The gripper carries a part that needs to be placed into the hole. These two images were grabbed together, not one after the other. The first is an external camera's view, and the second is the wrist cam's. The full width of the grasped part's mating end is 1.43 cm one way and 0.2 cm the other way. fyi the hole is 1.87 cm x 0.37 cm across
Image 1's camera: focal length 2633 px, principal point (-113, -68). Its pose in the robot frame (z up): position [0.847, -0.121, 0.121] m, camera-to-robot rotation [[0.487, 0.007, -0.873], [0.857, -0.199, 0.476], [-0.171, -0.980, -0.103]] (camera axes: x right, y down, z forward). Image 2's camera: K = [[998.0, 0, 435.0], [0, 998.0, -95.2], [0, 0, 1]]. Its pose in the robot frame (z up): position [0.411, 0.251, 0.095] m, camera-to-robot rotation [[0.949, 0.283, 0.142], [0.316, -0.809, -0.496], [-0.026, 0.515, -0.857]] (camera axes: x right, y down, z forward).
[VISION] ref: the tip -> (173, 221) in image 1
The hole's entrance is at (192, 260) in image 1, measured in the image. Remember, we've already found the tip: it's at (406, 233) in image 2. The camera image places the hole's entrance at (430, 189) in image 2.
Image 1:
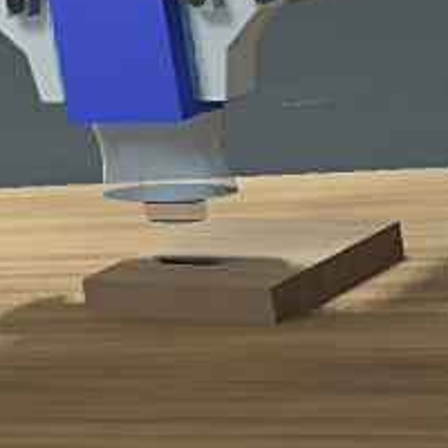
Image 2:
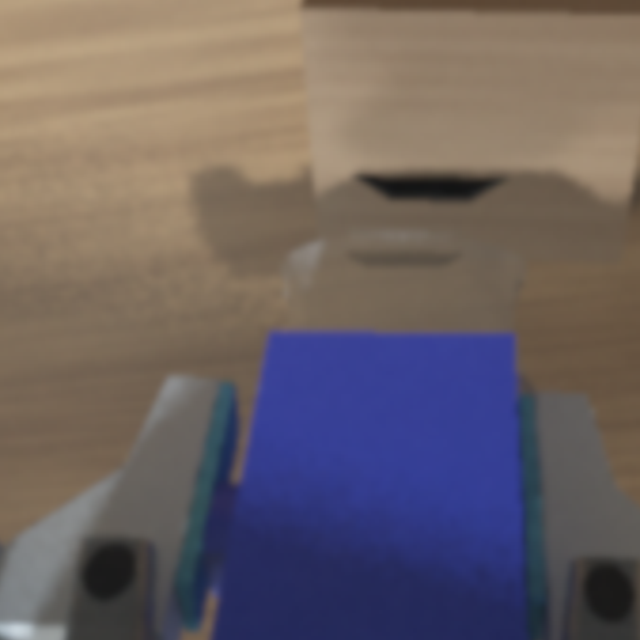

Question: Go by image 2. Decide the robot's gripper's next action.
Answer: Move the part 2.9 mm right. Then guide it straight in.
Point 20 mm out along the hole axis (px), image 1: (175, 158)
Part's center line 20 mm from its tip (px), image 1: (156, 118)
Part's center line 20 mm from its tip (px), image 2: (396, 375)
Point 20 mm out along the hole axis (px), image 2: (425, 317)
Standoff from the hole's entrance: 7.7 mm
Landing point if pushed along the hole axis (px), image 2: (408, 188)
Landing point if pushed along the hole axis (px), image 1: (180, 260)
